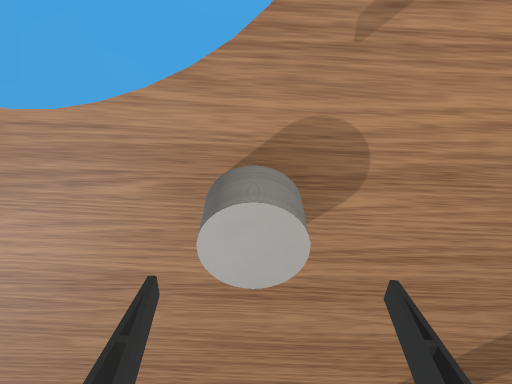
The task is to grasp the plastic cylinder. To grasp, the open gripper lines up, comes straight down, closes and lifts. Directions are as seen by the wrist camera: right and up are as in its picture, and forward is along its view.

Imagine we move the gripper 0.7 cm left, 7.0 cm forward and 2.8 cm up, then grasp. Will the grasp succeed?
Yes

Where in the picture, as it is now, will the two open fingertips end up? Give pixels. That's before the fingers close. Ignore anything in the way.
[179, 204] and [329, 208]
